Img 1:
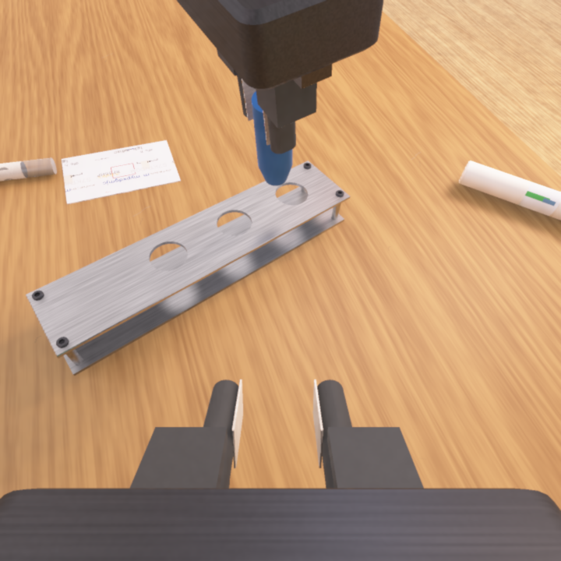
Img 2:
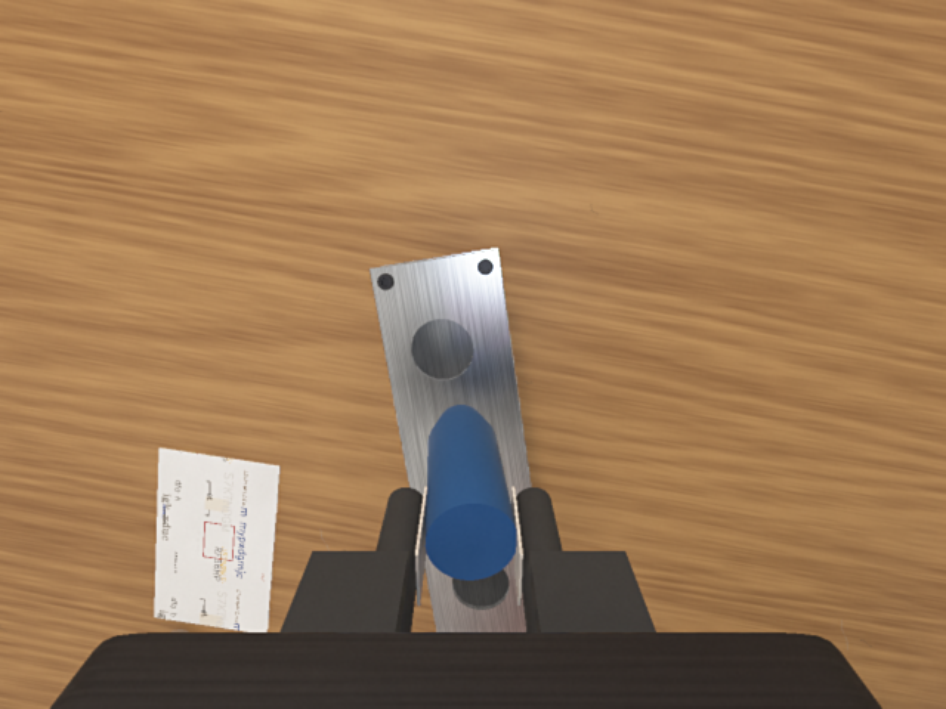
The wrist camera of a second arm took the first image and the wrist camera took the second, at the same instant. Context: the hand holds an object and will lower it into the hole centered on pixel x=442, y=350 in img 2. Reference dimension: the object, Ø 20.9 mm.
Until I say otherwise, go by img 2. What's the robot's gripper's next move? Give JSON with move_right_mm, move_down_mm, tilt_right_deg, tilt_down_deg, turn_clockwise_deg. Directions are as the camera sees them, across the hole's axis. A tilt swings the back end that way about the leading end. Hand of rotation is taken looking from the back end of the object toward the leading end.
{"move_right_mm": -8.5, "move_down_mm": -19.0, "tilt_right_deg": -6, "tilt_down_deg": -8, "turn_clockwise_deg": 0}
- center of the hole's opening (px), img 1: [291, 193]
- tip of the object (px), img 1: [275, 176]
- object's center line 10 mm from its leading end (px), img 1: [275, 165]
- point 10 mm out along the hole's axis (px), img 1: [292, 182]
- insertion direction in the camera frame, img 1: [-0.05, 0.58, 0.82]
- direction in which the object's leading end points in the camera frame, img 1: [0.02, 0.44, 0.90]
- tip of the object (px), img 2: [460, 424]
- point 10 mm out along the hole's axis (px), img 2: [439, 355]
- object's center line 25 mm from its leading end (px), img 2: [464, 465]
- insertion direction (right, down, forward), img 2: [0.04, -0.20, 0.98]
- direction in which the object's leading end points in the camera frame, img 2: [-0.07, -0.34, 0.94]
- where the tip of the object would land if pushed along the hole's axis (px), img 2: [465, 399]
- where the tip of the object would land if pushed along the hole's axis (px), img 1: [273, 209]
